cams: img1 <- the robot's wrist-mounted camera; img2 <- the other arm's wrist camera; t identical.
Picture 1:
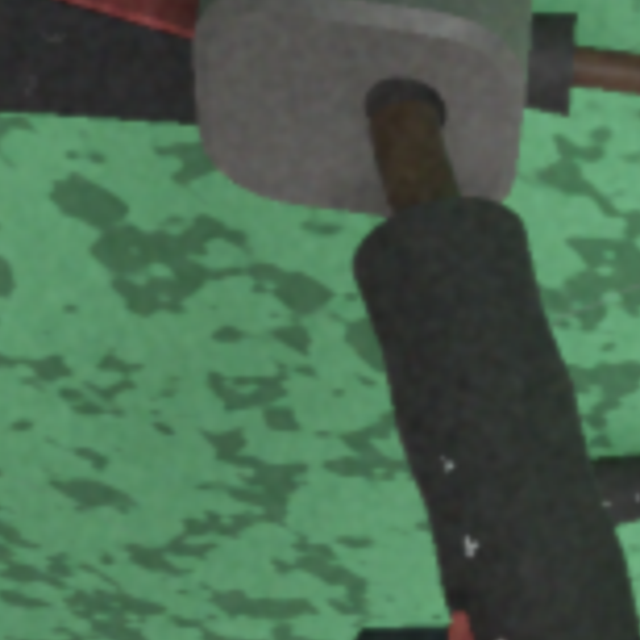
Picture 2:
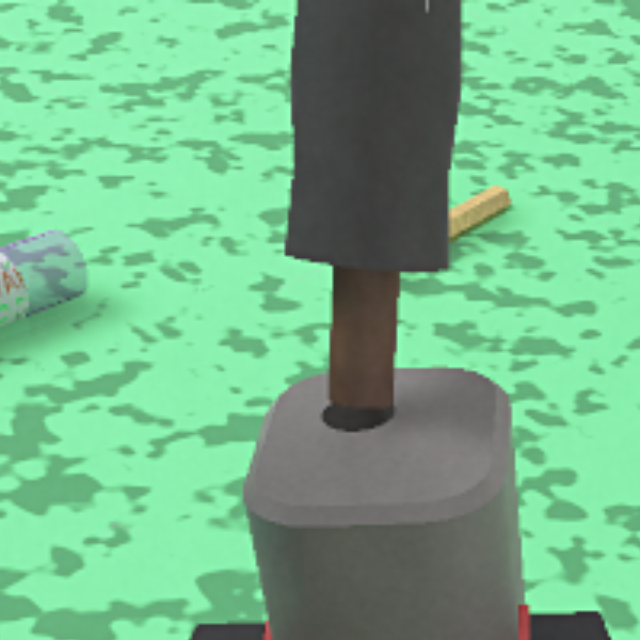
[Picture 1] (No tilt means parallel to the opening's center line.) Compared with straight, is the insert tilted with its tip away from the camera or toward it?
It's tilted with its tip toward the camera.
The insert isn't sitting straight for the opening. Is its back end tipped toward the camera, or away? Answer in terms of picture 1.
Away
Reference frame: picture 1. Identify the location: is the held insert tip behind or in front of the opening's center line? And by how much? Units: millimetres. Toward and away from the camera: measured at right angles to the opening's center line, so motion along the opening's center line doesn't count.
0.3 mm behind
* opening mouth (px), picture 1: [405, 109]
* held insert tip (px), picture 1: [401, 122]
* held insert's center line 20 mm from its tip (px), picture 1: [480, 389]
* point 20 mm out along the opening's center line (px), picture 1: [380, 349]
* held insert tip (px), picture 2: [360, 402]
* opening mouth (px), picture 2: [358, 413]
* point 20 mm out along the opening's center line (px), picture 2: [318, 136]
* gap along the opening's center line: 0.9 mm
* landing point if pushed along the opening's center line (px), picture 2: [362, 413]
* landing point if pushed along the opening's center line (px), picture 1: [402, 112]
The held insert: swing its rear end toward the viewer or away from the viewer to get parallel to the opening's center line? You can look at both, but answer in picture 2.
toward
